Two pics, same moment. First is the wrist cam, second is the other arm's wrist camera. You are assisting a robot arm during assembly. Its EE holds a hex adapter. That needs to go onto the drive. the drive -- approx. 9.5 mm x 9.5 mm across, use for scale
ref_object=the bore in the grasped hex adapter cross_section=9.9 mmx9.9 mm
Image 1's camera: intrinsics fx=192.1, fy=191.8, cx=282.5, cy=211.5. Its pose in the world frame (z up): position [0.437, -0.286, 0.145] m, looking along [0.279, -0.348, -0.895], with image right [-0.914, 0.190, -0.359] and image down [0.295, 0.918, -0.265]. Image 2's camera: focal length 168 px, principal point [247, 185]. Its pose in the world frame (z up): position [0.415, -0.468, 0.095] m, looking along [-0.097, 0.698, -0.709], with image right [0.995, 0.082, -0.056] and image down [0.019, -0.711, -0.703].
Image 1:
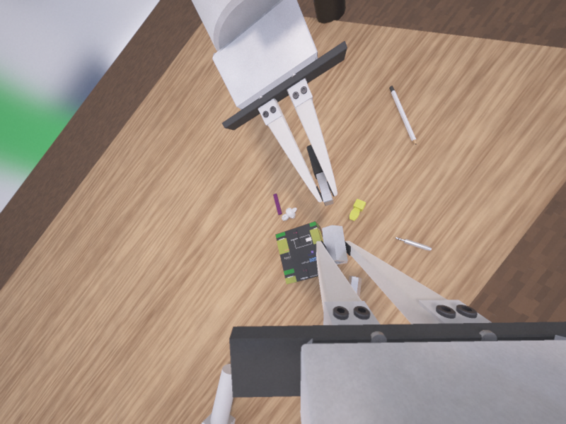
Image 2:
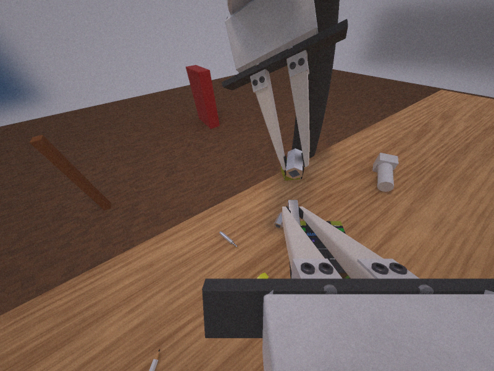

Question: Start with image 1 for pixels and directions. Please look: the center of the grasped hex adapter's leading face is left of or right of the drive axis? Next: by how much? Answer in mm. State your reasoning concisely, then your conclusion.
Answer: Leading end at [332, 228], drive at [329, 203]
Gap along the axis ≈ 31.1 mm
Pushed straight on, it lands at [324, 200]
Its miss has a component of 4.0 px left
Scale that way ≈ 1.02 px/mm
Offset = 4.0 / 1.02 = 3.9 mm
Answer: left, 3.9 mm

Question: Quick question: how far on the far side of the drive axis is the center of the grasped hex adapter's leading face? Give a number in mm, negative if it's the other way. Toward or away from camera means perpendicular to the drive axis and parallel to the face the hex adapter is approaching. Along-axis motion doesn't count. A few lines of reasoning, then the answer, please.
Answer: Image 1: leading end at [332, 228], drive at [329, 203]
Image 2: leading end at [294, 173], drive at [292, 201]
Let g be the gap along the axis, d the offset away from image 1's camera, and s the offset to the right in image 1
s ≈ -3.9 mm
In image 1 it looks 23.3 mm out along the axis: 0.88 g + 0.47 d + 0.01 s = 23.3
In image 2 it looks 30.8 mm out along the axis: 0.86 g - 0.5 d + 0.07 s = 30.8
Solving: g = 31.1 mm, d = -8.6 mm
Answer: -8.6

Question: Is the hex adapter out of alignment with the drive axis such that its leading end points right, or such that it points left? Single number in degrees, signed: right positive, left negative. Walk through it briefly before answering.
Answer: Leading end at [332, 228]
30 mm back along its center line: [336, 262]
If it were straight, that would be at [341, 261]
The difference has a component of 4.8 px left
At about 1.22 px/mm, that's 4.8 / 1.22 = 3.9 mm
Its back end leans asin(3.9 / 30) = 7° that way, so its leading end points right
Answer: 7

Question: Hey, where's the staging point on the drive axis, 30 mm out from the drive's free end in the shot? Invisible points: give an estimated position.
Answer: [336, 229]

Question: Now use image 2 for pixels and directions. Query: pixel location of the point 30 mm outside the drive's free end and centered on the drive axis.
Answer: [290, 179]

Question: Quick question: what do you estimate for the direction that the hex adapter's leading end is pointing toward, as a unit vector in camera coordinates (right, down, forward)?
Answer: [-0.20, 0.80, -0.56]

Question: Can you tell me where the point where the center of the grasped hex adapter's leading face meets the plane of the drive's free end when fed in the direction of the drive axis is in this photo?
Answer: [296, 197]
